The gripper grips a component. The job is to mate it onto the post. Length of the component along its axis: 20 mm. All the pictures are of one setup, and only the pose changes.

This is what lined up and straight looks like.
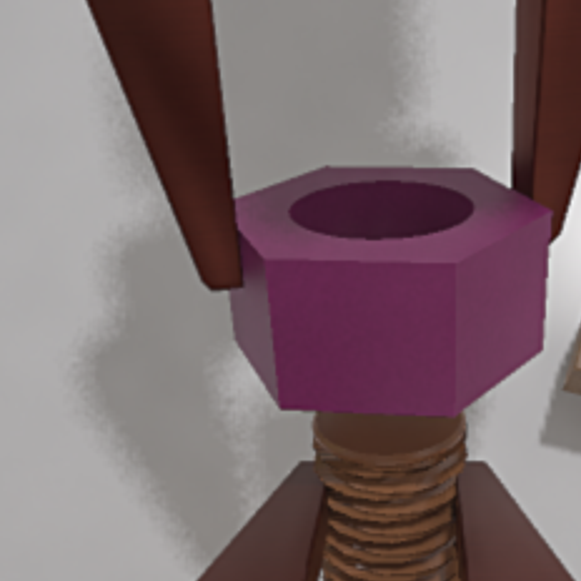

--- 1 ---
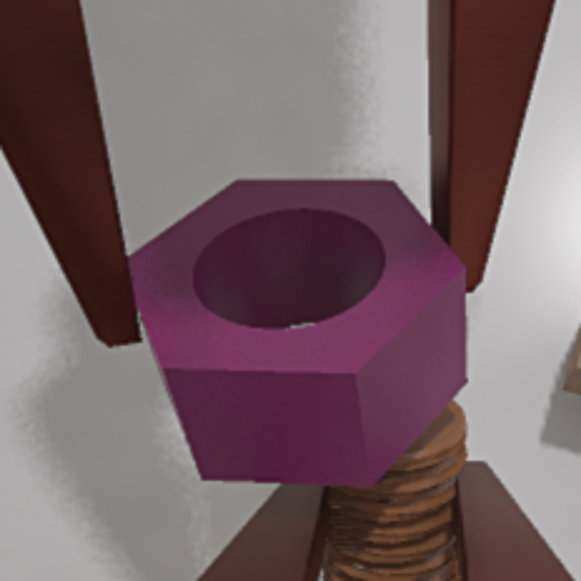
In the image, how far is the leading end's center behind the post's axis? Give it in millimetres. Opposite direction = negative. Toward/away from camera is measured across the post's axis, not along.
-2
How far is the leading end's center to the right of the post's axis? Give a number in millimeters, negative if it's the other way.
-11
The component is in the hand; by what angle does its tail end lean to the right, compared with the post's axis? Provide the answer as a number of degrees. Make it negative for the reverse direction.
-3.7
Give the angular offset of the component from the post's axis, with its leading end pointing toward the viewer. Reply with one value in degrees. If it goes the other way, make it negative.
-16.0
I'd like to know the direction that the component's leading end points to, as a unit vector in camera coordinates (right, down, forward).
[0.05, 0.68, 0.73]

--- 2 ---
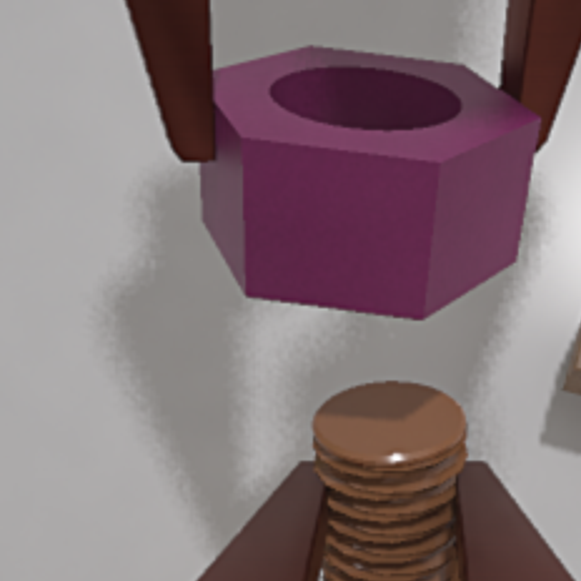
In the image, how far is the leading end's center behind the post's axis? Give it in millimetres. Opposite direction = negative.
5
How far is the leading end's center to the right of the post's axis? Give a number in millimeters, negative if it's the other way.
-3
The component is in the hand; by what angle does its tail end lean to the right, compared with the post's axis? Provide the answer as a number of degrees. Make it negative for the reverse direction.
5.6
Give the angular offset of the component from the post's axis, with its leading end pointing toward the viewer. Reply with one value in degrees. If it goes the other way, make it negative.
-6.2
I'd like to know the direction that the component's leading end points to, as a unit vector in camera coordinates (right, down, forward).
[-0.09, 0.80, 0.60]

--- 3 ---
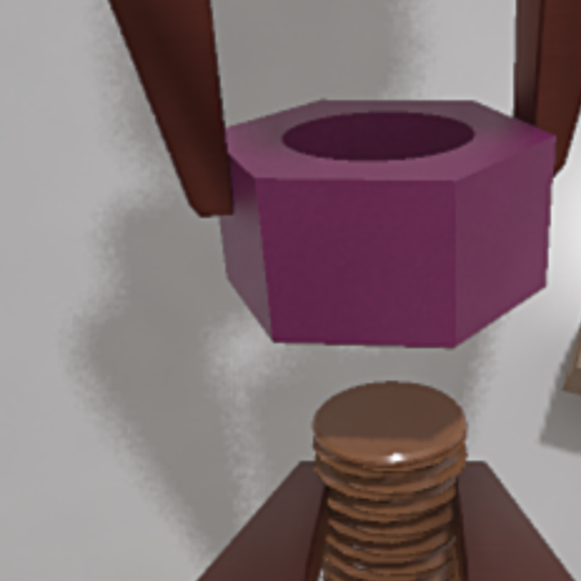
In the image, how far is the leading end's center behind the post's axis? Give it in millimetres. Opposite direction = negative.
0
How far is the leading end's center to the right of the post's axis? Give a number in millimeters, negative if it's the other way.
0
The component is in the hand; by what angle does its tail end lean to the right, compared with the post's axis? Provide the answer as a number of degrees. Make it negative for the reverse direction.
-0.2
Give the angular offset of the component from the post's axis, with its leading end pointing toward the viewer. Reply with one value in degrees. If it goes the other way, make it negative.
-0.4
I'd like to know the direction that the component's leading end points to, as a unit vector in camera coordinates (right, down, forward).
[0.02, 0.85, 0.52]

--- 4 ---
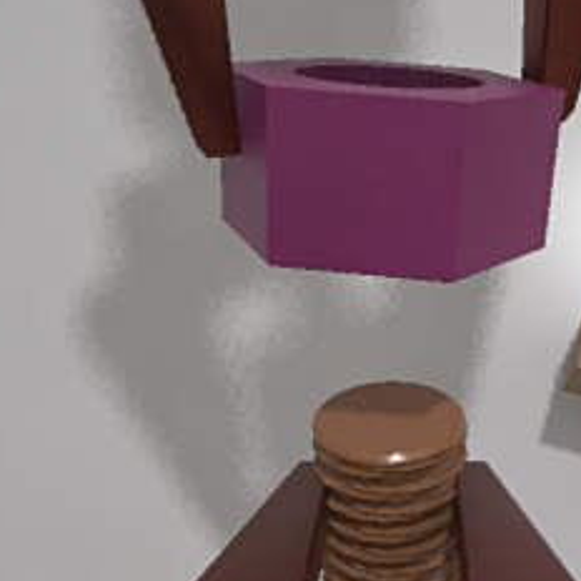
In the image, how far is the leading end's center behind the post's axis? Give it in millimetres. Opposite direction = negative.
2
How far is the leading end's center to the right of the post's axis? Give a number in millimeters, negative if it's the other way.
0
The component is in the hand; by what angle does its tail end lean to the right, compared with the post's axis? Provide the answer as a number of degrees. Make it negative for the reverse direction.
4.7
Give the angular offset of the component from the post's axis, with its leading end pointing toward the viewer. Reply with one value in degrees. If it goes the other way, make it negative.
4.7
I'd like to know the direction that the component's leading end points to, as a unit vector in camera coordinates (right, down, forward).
[-0.06, 0.90, 0.44]

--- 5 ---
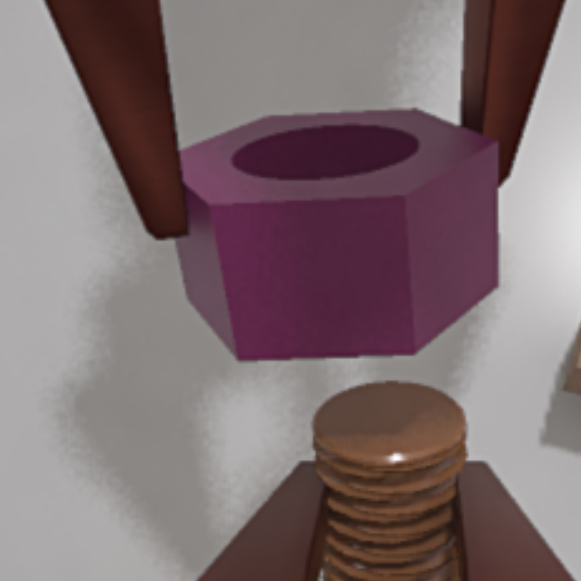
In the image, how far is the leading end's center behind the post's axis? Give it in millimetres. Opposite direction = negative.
3
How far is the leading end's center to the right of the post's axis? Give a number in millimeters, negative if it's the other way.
-6
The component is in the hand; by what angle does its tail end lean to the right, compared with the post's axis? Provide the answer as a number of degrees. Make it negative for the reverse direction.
-2.7
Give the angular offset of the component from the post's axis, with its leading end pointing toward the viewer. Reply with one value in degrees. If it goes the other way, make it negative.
-1.3
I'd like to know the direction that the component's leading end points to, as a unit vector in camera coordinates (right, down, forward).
[0.06, 0.84, 0.54]

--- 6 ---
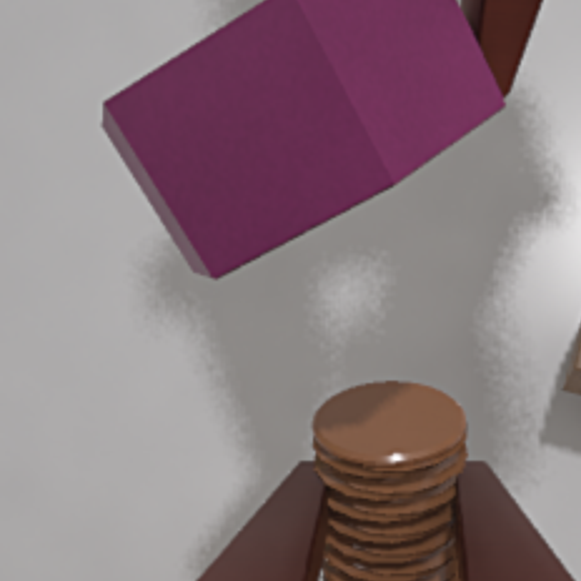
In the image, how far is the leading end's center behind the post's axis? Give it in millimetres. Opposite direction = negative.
-9
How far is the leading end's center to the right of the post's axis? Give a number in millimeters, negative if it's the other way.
-5
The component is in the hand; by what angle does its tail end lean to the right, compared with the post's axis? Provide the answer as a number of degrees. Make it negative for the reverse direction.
-26.6
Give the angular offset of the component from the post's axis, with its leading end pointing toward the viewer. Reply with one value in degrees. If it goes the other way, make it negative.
11.3
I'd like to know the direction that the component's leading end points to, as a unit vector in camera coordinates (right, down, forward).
[0.47, 0.82, 0.32]

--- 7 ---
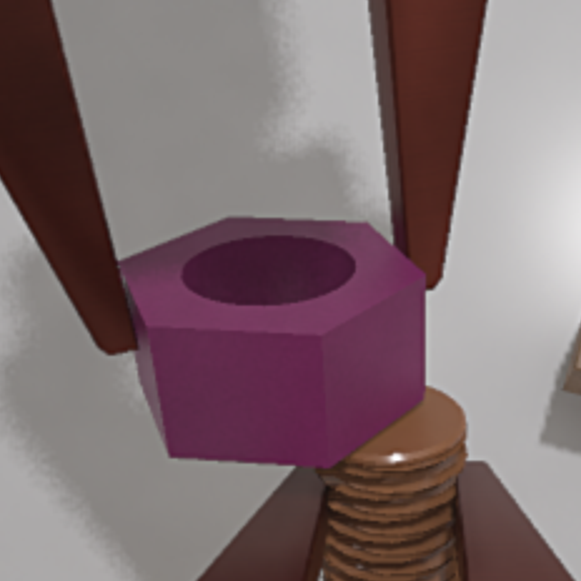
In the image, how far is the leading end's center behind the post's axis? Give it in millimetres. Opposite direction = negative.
7
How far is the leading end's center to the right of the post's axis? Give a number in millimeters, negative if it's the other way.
-16
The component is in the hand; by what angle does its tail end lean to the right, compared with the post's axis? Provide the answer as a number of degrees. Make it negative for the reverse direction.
0.8
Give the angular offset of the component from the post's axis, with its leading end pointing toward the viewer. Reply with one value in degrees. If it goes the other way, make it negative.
-2.2
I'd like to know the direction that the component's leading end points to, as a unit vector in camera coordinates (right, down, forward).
[0.00, 0.84, 0.55]
